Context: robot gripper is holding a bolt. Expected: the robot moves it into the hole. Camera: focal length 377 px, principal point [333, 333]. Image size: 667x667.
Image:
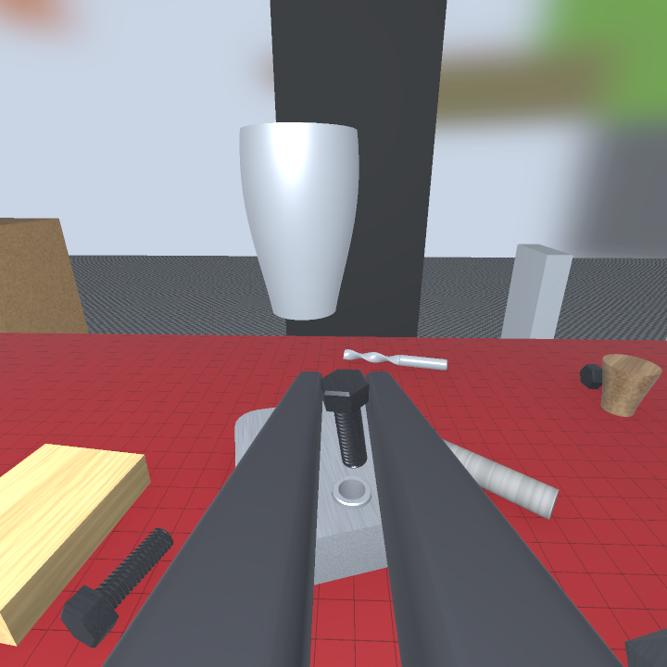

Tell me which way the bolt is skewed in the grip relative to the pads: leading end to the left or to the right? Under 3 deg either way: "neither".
right
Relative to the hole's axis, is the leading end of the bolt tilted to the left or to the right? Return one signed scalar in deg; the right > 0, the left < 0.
7.6
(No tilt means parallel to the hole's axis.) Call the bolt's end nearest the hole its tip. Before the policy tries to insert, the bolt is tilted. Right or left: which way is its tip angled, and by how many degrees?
Right, 7.6 degrees
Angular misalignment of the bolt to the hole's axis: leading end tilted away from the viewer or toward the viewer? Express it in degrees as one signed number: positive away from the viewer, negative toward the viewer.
4.1
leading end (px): [354, 459]
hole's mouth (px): [351, 489]
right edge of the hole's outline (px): [365, 489]
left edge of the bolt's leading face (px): [342, 459]
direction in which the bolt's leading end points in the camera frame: [0.14, 0.89, 0.43]
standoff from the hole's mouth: 11.7 mm
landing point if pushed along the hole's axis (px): [353, 489]
